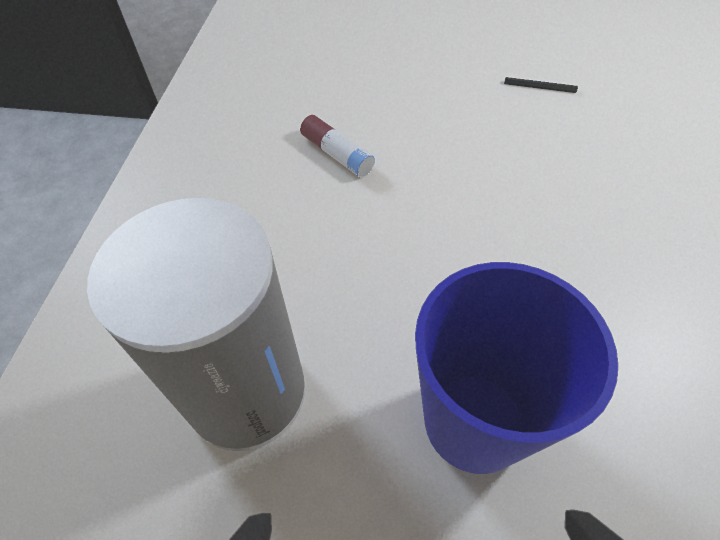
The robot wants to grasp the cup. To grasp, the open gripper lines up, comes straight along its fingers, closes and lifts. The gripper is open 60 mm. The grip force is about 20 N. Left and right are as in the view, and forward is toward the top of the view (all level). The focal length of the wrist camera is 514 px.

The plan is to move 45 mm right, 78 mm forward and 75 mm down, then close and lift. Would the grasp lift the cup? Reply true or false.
false
